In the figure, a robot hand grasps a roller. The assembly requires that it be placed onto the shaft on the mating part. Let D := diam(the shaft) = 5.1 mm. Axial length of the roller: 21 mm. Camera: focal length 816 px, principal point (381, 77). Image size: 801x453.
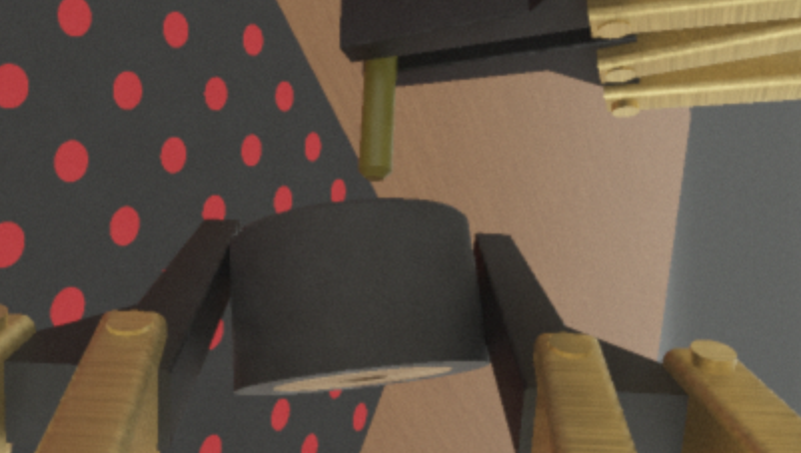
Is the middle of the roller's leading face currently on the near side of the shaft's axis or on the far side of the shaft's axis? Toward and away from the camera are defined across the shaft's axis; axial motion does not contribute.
Far side
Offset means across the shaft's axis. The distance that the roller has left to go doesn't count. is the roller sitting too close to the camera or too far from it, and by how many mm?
too far from the camera, 2 mm
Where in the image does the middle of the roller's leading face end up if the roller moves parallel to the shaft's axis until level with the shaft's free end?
(352, 180)
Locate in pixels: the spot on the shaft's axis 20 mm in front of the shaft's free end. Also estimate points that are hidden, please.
(368, 316)
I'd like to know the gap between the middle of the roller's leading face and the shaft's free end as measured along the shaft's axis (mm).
8
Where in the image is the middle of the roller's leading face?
(349, 230)
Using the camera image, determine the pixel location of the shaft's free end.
(374, 178)
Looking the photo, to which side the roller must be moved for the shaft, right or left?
Right
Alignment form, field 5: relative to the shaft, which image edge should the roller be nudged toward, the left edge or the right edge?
Right edge
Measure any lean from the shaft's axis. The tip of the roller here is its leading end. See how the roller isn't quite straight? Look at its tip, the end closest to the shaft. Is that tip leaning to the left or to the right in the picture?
Left
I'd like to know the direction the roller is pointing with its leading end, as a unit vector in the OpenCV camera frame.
[-0.11, -0.91, 0.41]
